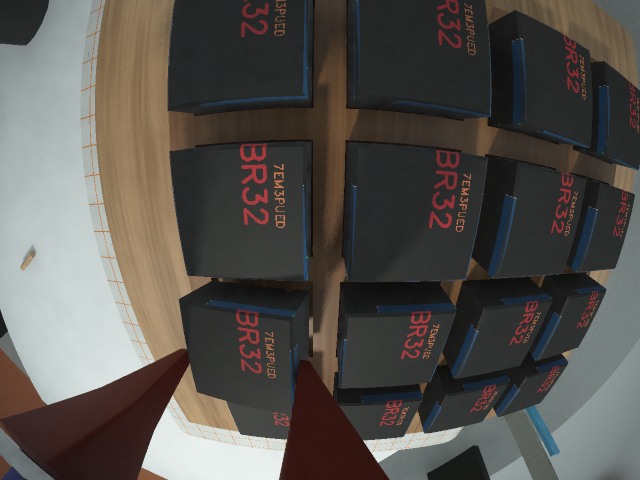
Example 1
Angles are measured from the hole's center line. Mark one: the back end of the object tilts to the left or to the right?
left
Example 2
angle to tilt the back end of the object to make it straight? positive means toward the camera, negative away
-10°
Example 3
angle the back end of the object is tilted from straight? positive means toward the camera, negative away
+10°
